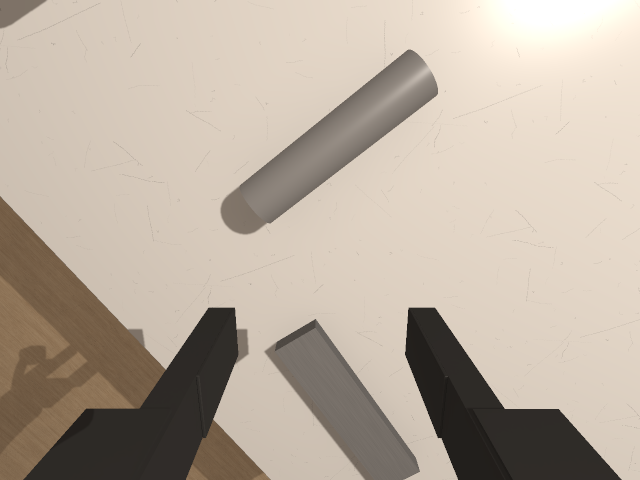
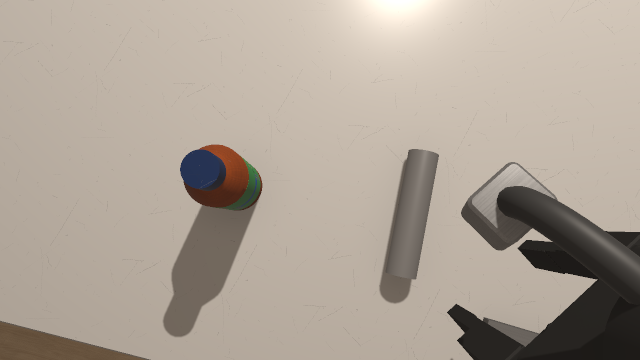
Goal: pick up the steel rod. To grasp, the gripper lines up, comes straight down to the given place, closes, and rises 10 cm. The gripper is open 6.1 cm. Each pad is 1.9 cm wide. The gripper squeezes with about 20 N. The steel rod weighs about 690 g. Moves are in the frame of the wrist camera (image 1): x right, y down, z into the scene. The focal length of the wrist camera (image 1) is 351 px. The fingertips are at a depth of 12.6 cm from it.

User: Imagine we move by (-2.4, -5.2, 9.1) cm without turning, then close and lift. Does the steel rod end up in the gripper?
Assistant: No.
